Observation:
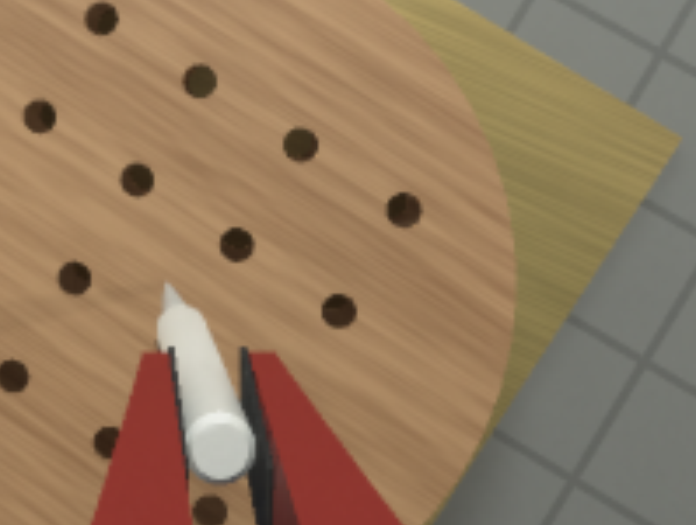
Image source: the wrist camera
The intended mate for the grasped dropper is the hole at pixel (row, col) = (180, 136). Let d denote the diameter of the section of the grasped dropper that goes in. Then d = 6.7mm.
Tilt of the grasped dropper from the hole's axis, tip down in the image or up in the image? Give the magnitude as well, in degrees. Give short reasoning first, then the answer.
Tip at [166, 285]
50 mm back along its center line: [183, 336]
If it were straight, that would be at [148, 328]
The difference has a component of 7.5 px down in the image
At about 5.94 px/mm, that's 7.5 / 5.94 = 1.3 mm
Its tail end leans asin(1.3 / 50) = 1° that way, so its tip points up in the image
Answer: Up, 1°
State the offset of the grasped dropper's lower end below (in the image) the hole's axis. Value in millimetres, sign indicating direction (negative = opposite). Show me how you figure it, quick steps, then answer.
Tip at [166, 285], hole at [136, 180]
Gap along the axis ≈ 0.2 mm
Pushed straight in, it lands at [167, 285]
Its miss has a component of 104.5 px down in the image
Scale that way ≈ 4.79 px/mm
Offset = 104.5 / 4.79 = 21.8 mm
Answer: 21.8
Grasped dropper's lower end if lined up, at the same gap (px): [136, 180]
